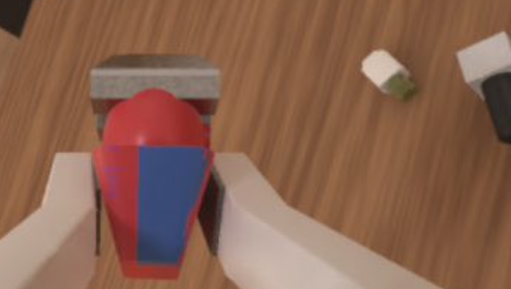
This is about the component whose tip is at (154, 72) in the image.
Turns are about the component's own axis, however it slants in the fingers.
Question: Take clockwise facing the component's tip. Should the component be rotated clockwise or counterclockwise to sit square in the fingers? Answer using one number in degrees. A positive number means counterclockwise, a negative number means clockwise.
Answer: +7
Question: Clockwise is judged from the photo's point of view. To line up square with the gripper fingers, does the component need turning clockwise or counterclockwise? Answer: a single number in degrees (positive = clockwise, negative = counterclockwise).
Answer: +7
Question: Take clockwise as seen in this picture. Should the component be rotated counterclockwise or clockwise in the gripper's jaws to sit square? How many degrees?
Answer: clockwise, 7°
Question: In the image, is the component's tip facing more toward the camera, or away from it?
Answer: away
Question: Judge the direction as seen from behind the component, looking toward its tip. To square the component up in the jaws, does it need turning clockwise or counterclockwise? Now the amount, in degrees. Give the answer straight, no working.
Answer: clockwise, 7°
